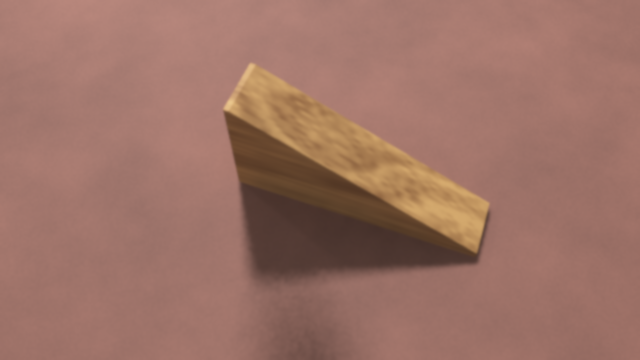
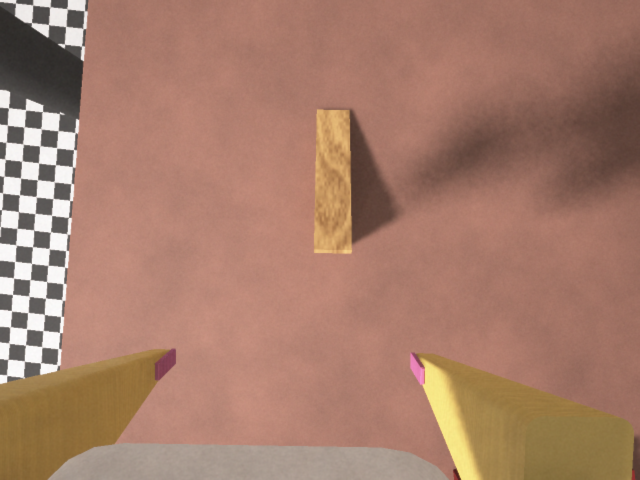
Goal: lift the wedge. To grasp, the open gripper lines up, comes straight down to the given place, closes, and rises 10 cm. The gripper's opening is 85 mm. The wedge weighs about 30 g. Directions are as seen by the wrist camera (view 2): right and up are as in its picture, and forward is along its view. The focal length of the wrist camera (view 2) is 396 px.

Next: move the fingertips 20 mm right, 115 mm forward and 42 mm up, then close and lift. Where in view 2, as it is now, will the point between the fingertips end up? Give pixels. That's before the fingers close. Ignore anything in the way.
(336, 241)

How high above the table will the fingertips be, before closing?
18 mm

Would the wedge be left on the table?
No
